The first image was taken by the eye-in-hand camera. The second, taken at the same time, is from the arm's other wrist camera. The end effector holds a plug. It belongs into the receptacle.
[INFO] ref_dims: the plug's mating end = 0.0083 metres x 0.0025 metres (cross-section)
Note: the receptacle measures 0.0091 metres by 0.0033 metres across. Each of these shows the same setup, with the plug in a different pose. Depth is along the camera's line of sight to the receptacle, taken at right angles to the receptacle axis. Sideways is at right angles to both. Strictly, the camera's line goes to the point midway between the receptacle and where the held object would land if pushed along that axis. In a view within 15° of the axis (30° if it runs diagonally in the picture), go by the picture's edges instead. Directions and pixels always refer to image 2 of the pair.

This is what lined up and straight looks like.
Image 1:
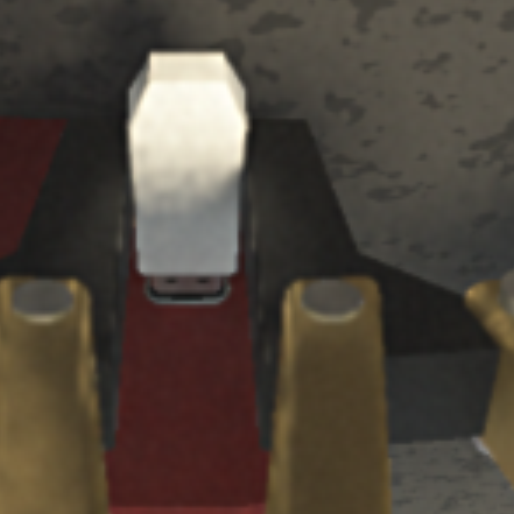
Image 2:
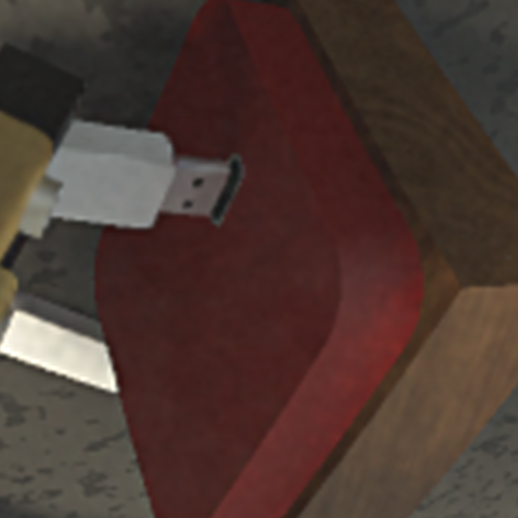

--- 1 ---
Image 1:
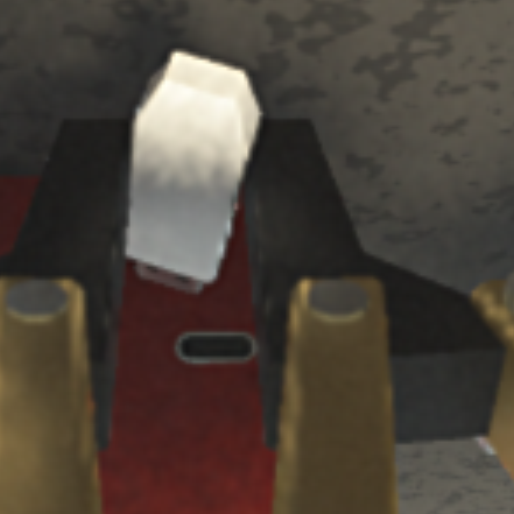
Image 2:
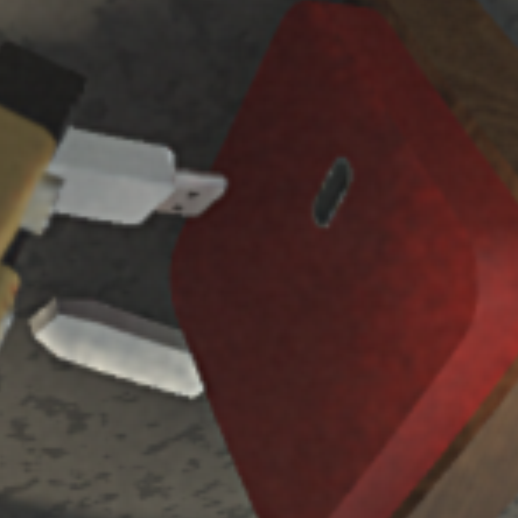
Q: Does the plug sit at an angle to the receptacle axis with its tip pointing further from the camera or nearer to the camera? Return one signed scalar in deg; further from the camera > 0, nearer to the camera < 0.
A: 4
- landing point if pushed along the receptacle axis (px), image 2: (300,201)

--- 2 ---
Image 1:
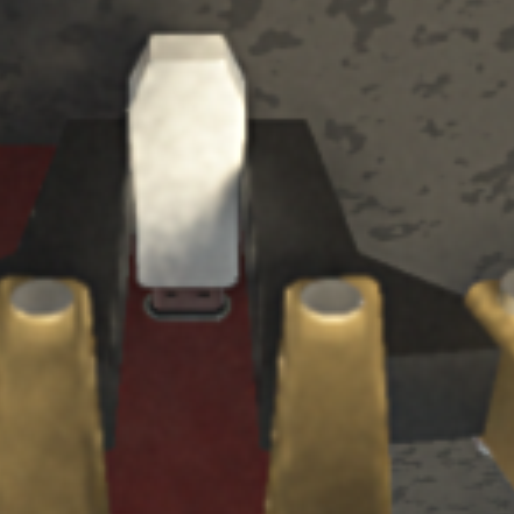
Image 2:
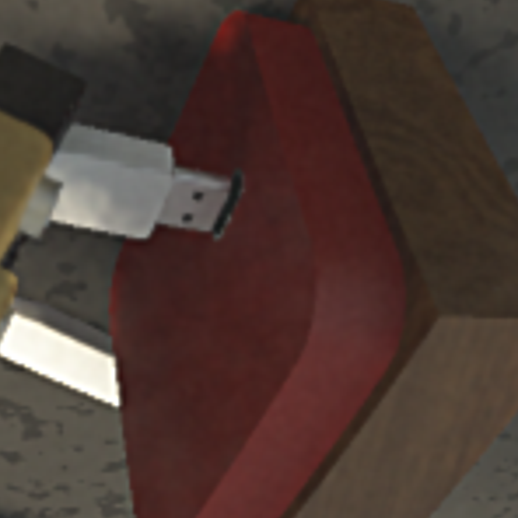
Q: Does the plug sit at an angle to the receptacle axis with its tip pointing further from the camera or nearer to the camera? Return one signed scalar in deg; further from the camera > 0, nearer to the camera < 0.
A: 0
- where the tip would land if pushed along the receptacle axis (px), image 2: (227,206)

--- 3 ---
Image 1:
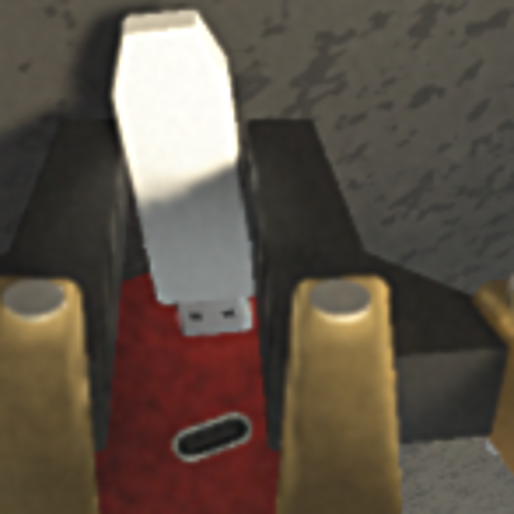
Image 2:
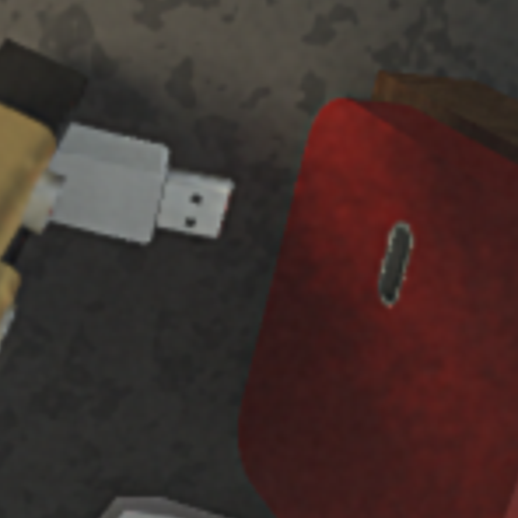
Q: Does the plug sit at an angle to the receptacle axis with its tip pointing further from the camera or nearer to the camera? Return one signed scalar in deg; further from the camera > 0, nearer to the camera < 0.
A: -18
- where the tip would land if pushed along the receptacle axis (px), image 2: (371,219)

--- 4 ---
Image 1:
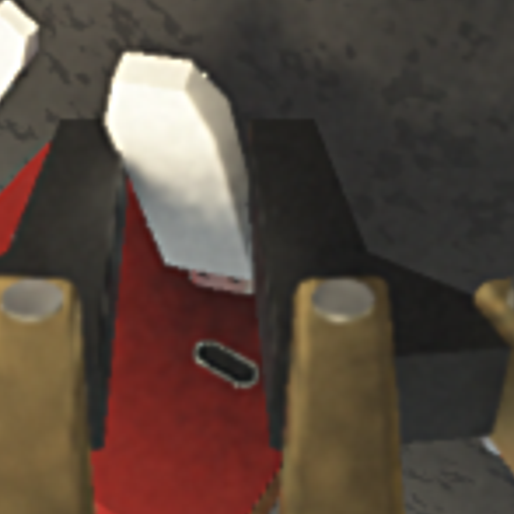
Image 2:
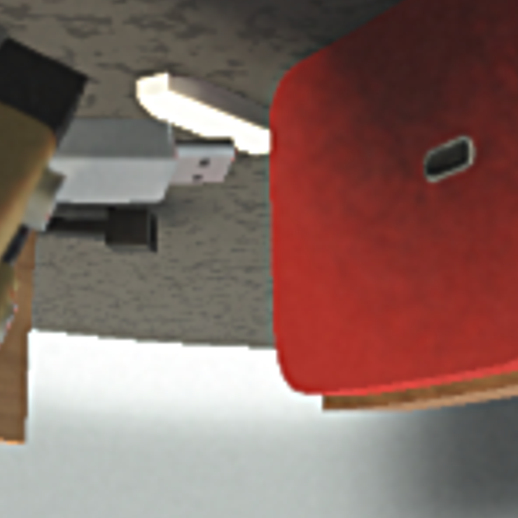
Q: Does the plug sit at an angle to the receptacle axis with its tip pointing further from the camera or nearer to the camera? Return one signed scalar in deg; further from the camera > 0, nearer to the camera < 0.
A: -9
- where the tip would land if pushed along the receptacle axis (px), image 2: (443,189)
